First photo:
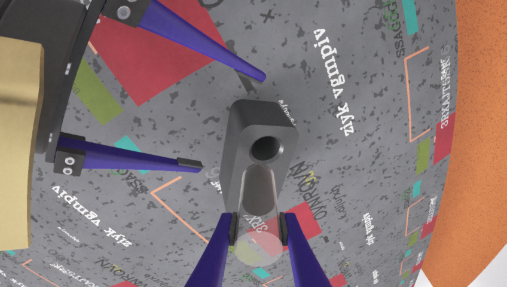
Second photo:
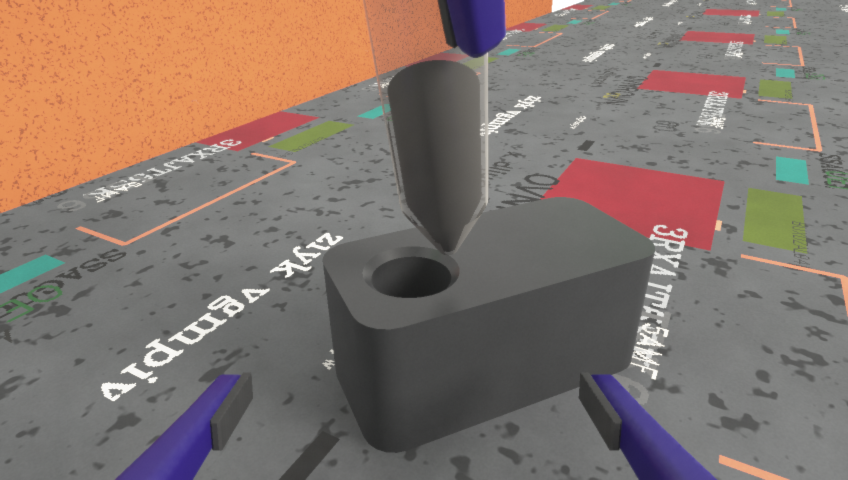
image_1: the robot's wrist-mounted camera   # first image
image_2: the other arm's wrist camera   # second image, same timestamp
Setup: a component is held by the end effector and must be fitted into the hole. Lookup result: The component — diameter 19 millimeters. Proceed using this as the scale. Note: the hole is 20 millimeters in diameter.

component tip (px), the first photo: x=258, y=166
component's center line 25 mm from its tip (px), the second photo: x=441, y=169
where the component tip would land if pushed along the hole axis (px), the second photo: x=448, y=276
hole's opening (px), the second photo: x=411, y=270
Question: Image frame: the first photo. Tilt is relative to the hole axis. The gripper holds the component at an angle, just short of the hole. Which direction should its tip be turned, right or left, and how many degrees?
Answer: Left, 7.9 degrees
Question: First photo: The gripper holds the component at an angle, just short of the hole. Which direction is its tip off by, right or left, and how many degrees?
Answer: Right, 7.9 degrees
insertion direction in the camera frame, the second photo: [0.02, 0.88, 0.48]
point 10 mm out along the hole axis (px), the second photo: x=410, y=234
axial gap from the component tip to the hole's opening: 8.0 mm
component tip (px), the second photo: x=448, y=247
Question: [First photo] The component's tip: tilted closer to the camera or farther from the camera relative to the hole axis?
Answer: farther
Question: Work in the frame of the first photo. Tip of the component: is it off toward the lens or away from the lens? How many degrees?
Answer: Away from the lens, 20.0°
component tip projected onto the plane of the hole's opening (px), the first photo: x=255, y=158
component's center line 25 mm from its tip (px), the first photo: x=258, y=184
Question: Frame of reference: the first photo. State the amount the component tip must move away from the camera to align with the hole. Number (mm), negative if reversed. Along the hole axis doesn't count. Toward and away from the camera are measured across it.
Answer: -2.8
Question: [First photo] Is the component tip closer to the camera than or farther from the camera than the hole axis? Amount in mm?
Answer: 2.8 mm farther
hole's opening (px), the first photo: x=266, y=150
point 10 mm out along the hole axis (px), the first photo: x=270, y=159
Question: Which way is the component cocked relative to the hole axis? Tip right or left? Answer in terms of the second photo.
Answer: right
